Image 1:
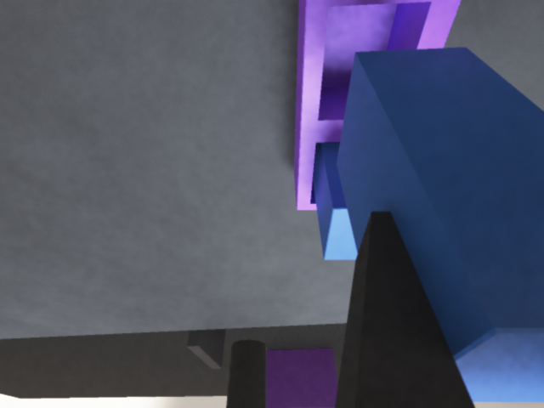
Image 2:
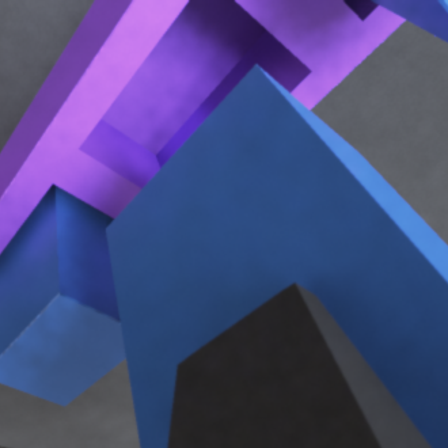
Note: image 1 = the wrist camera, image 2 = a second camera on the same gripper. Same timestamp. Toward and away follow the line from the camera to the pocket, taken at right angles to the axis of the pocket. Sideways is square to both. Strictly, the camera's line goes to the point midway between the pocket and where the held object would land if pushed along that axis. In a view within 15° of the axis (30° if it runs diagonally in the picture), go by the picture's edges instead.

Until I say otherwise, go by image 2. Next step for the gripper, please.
It's lined up and straight, so guide it straight in.
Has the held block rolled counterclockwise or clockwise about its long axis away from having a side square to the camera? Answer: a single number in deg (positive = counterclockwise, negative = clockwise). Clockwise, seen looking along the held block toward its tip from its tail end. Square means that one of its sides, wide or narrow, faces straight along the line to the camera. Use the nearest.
22
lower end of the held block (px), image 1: [390, 114]
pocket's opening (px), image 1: [366, 69]
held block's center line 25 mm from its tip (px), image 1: [420, 170]
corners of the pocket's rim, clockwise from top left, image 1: [328, 6], [431, 1], [395, 118], [317, 120]
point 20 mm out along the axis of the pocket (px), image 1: [380, 96]
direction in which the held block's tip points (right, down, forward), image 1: [0.01, -0.73, 0.69]
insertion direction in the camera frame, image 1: [0.01, -0.73, 0.69]
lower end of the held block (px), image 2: [222, 192]
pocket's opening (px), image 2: [187, 112]
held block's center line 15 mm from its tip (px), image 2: [247, 242]
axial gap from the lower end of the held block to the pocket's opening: 32.3 mm
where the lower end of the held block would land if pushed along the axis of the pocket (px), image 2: [185, 117]
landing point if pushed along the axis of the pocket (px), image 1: [366, 67]
